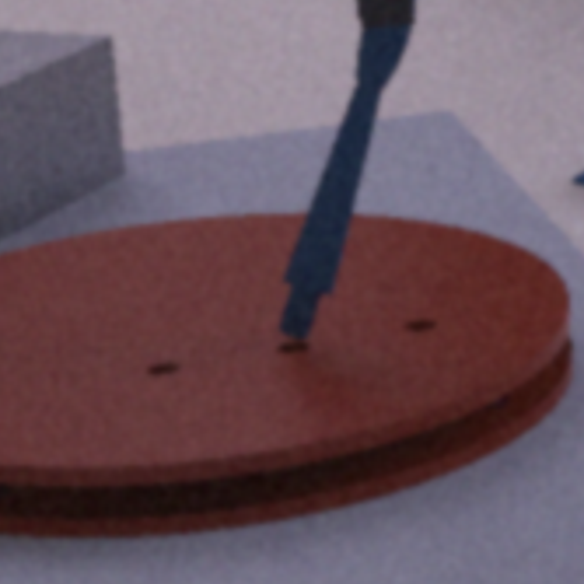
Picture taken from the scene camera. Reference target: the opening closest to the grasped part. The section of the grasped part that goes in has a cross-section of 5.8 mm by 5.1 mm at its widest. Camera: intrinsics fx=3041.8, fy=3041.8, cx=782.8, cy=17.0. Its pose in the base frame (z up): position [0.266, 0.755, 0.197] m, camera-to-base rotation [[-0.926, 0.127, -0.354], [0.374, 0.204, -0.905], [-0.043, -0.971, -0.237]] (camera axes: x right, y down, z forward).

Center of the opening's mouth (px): (293, 347)
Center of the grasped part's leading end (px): (292, 334)
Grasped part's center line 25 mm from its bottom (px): (332, 204)
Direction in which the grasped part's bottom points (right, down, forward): [-0.31, 0.95, 0.11]
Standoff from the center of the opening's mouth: 2.3 mm
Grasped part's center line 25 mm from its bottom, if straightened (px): (281, 202)
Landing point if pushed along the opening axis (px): (293, 346)
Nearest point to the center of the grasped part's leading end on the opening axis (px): (292, 335)
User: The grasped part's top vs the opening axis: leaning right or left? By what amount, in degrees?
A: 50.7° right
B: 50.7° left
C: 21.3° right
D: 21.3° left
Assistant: C
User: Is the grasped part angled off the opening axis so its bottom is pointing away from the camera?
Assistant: No
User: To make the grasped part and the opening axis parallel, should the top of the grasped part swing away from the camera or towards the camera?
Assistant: Towards
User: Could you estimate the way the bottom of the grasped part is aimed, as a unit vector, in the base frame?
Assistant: [0.37, -0.02, -0.93]
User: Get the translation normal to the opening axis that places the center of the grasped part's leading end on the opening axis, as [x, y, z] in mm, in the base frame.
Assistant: [0.1, 0.3, 0.0]
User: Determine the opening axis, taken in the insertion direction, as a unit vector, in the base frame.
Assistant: [0.00, 0.00, -1.00]
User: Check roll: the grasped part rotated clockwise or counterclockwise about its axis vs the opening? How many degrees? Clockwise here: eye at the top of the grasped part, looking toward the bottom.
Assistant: Unclear from this view: probably between 45.0° clockwise and 5.0° counterclockwise. I'd look again from closer, or from another side.
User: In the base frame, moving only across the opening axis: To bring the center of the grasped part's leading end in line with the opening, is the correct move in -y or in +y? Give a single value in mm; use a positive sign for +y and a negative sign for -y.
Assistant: 0.3
